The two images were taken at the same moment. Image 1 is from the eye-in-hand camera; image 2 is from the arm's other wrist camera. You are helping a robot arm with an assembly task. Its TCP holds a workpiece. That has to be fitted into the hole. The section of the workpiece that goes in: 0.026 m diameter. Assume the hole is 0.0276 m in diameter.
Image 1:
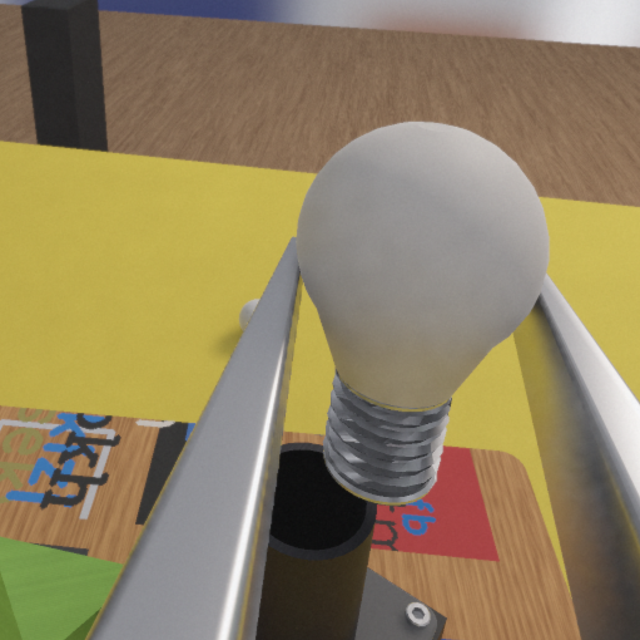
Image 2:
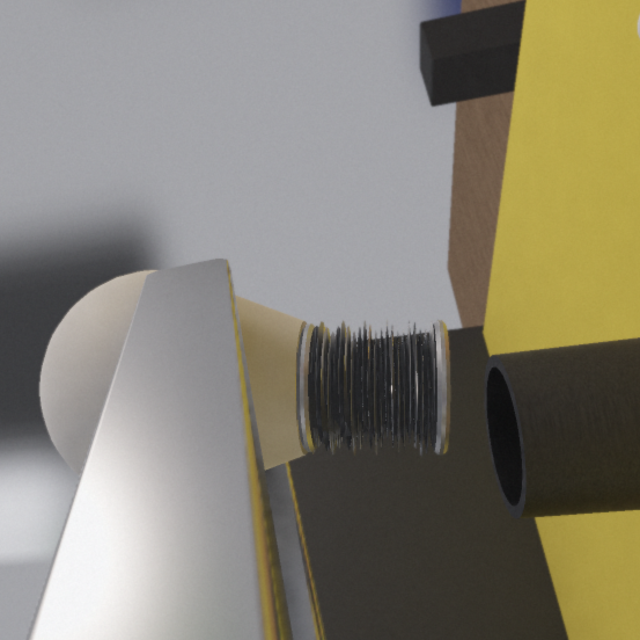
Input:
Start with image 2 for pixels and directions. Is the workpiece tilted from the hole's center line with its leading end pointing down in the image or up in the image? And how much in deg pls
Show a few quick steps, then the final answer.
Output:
Leading end at x=445, y=387
50 mm back along its center line: x=188, y=388
If it were straight, that would be at x=186, y=415
The difference has a component of 28.2 px up in the image
At about 4.95 px/mm, that's 28.2 / 4.95 = 5.7 mm
Its rear end leans asin(5.7 / 50) = 7° that way, so its leading end points down in the image
Answer: 7° down
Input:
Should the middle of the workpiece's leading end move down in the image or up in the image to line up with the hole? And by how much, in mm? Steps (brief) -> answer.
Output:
Leading end at x=445, y=387, hole at x=502, y=435
Gap along the axis ≈ 11.1 mm
Pushed straight in, it lands at x=508, y=380
Its miss has a component of 54.2 px up in the image
Scale that way ≈ 5.29 px/mm
Offset = 54.2 / 5.29 = 10.2 mm
Answer: 10.2 mm down
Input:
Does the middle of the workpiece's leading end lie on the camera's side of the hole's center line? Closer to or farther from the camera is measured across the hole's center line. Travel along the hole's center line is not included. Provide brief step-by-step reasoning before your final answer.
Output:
Image 2: leading end at x=445, y=387, hole at x=502, y=435
Image 1: leading end at x=377, y=464, hole at x=307, y=496
Let g be the gap along the axis, d the offset away from image 2's camera, and s the offset downward in image 2
s ≈ -10.2 mm
In image 2 it looks 8.6 mm out along the axis: 0.98 g + 0.19 d + 0.01 s = 8.6
In image 1 it looks 15.1 mm across the axis (right is positive): -0.84 d - 0.54 s = 15.1
Solving: g = 11.1 mm, d = -11.4 mm
Answer: yes
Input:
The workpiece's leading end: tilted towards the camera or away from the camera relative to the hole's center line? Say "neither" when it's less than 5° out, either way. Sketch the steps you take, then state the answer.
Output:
If it were straight, the workpiece would be seen about 83° from end-on
It's seen about 86° from end-on
Its rear end leans 86 - 83 = 3° away from the camera, so its leading end points towards the camera
Answer: neither
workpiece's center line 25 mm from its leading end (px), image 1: x=394, y=372
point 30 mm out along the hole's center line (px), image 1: x=317, y=400
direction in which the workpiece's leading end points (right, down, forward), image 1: [-0.07, 0.94, 0.35]
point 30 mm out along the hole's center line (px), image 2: x=350, y=450
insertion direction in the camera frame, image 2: [0.98, -0.12, -0.18]
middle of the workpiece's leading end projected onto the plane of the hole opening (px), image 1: x=372, y=497
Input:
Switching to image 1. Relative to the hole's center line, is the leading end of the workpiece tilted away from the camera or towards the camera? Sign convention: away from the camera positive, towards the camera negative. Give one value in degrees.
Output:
-7
